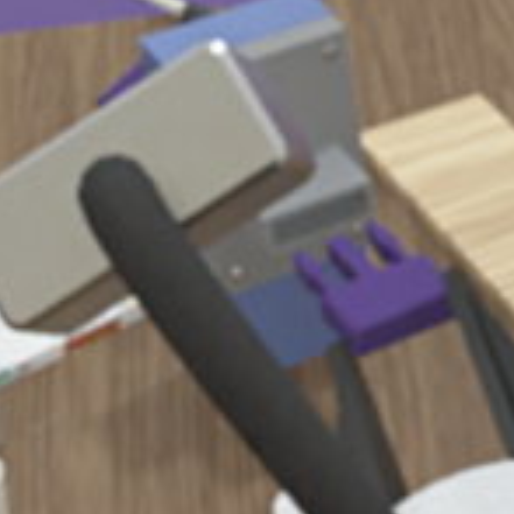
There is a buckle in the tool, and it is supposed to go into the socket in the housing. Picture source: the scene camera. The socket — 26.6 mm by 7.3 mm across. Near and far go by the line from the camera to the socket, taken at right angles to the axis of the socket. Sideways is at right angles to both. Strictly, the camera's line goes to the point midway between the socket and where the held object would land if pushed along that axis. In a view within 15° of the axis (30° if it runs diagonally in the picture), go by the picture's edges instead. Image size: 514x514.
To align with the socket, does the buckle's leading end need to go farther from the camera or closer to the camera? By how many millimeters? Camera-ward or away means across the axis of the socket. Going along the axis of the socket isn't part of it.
closer, 1.0 mm
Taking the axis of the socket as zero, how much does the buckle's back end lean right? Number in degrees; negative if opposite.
0.5
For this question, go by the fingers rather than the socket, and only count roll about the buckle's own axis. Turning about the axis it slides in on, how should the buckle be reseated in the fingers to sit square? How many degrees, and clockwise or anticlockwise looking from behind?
26.8 degrees anticlockwise
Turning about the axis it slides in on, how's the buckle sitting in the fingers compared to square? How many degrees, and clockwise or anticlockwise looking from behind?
26.8 degrees clockwise
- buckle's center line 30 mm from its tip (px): (392, 305)
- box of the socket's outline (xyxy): [270, 188, 368, 247]
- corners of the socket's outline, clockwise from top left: (270, 223), (365, 188), (368, 212), (275, 247)
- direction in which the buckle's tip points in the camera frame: [-0.54, -0.54, 0.65]
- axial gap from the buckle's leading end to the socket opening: 11.3 mm
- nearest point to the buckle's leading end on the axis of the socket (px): (340, 239)
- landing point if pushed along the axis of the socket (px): (316, 226)
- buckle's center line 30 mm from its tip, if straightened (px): (391, 305)
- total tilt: 0.6 degrees
